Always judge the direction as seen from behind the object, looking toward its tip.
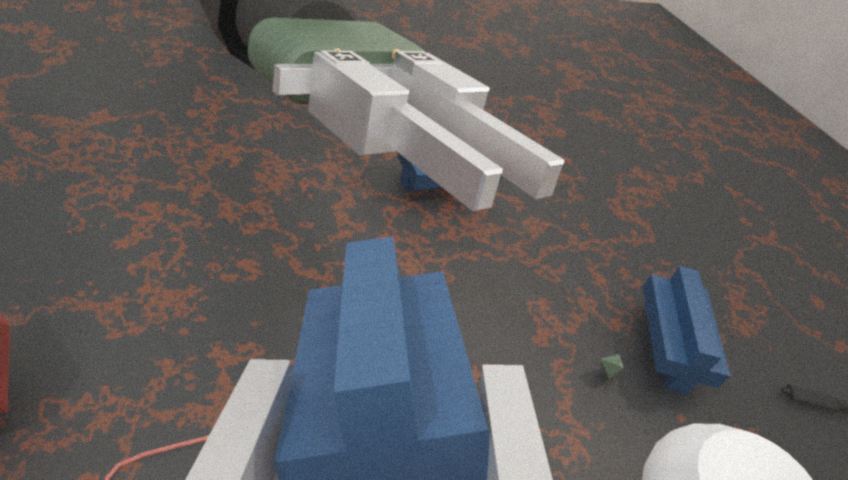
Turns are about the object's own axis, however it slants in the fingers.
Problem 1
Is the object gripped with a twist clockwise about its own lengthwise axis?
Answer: no
